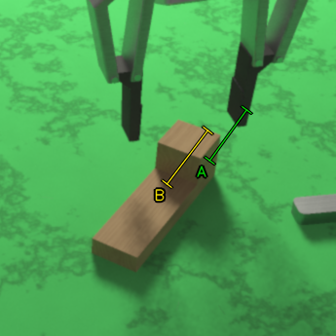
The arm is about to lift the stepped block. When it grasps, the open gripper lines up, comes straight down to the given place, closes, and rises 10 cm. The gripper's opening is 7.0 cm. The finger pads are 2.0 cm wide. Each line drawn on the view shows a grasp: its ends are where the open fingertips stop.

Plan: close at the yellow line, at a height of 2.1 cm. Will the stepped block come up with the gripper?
Yes.
